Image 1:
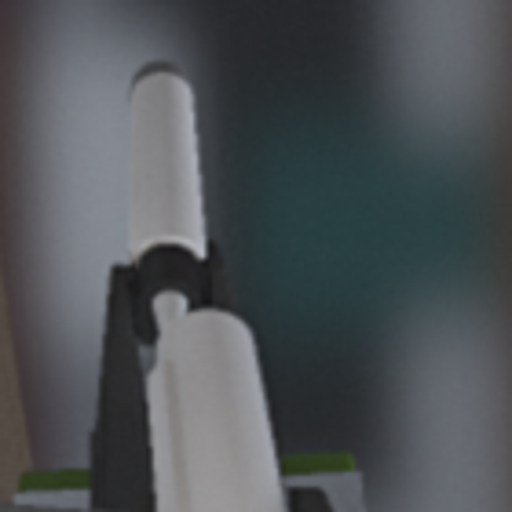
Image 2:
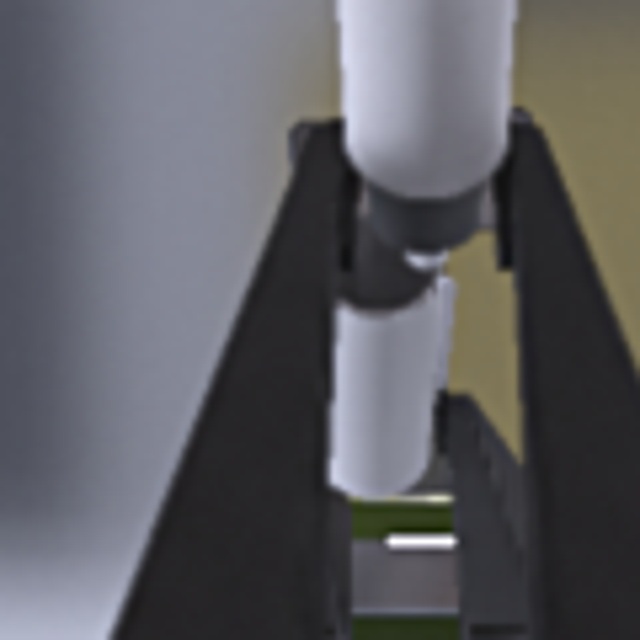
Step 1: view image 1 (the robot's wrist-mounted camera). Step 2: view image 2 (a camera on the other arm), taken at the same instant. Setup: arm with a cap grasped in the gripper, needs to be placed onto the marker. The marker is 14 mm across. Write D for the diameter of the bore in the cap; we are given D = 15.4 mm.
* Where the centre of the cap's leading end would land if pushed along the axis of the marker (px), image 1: [198, 271]
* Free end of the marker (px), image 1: [171, 330]
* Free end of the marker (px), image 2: [426, 252]
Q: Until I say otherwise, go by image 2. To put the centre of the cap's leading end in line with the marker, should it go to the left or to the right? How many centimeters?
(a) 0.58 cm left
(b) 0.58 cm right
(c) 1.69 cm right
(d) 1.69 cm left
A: b
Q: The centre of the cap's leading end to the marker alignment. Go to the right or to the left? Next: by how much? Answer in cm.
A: 0.58 cm right
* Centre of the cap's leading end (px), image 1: [204, 348]
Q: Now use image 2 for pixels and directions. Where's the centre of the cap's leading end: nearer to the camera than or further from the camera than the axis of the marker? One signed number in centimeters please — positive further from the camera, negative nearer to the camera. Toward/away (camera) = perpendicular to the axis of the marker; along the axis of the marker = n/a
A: +1.45
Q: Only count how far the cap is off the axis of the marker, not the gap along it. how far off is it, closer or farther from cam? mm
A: farther, 14.5 mm
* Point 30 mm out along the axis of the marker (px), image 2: [426, 380]
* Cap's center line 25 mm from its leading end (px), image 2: [376, 356]
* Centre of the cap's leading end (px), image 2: [379, 261]
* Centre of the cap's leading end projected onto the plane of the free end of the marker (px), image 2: [374, 153]
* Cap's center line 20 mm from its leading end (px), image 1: [215, 422]
